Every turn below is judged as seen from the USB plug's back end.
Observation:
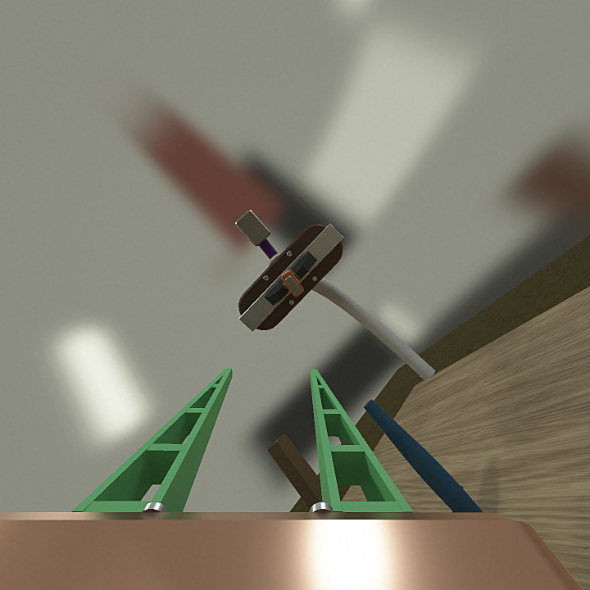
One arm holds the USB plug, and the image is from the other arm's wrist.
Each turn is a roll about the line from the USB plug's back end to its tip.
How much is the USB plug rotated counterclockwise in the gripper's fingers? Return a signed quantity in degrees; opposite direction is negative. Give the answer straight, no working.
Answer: 9.7
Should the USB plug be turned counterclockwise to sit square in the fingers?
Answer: No
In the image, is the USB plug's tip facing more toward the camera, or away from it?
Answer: Toward
